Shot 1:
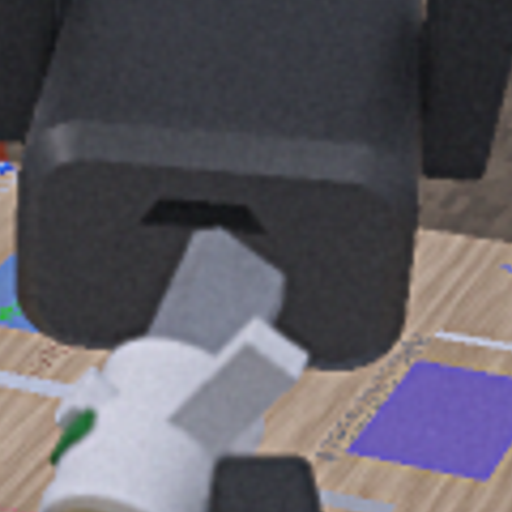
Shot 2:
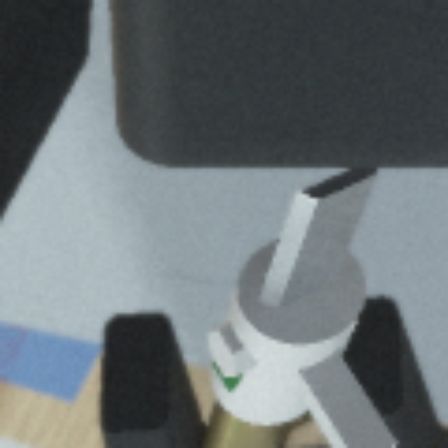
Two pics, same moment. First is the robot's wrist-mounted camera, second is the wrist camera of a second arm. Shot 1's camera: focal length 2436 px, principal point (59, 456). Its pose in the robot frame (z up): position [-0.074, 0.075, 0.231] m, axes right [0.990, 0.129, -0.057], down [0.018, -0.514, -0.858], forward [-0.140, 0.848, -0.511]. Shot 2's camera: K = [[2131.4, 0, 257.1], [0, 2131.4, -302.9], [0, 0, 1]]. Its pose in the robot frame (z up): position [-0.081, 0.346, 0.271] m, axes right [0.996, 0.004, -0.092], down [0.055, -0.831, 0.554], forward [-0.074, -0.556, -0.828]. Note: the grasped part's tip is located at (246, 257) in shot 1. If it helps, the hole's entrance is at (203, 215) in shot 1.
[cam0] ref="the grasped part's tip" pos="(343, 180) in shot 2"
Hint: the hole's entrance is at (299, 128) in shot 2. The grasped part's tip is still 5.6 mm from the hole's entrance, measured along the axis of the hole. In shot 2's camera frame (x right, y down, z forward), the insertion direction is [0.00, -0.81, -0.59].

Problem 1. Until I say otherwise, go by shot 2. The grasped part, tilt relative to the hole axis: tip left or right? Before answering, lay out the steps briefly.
Tip at (343, 180)
30 mm back along its center line: (271, 370)
If it were straight, that would be at (334, 419)
The difference has a component of 65.3 px left
At about 11.75 px/mm, that's 65.3 / 11.75 = 5.6 mm
Its back end leans asin(5.6 / 30) = 11° that way, so its tip points right
Answer: right

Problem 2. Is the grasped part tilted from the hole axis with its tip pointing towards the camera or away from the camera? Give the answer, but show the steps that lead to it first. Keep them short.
Tip at (343, 180)
30 mm back along its center line: (271, 370)
If it were straight, that would be at (334, 419)
The difference has a component of 41.1 px away from the camera
At about 10.04 px/mm, that's 41.1 / 10.04 = 4.1 mm
Its back end leans asin(4.1 / 30) = 8° that way, so its tip points towards the camera
Answer: towards

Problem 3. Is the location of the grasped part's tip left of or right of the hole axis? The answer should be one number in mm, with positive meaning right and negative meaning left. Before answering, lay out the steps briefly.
Tip at (343, 180), hole at (299, 128)
Gap along the axis ≈ 5.6 mm
Pushed straight in, it lands at (345, 129)
Its miss has a component of 46.0 px right
Scale that way ≈ 13.42 px/mm
Offset = 46.0 / 13.42 = 3.4 mm
Answer: 3.4

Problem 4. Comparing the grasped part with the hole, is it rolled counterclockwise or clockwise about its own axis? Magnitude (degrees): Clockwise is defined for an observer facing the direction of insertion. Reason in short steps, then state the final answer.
Across its tip, its midline runs from (338, 173) to (348, 187)
Matched to the hole, that would run from (343, 172) to (343, 188)
So it's rolled about 33° clockwise
Answer: clockwise, 33 degrees
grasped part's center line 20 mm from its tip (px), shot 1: (166, 441)
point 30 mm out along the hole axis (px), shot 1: (164, 447)
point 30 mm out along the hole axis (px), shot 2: (295, 377)
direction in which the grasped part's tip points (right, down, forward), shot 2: [0.18, -0.70, -0.69]
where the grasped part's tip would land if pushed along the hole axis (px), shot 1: (251, 218)
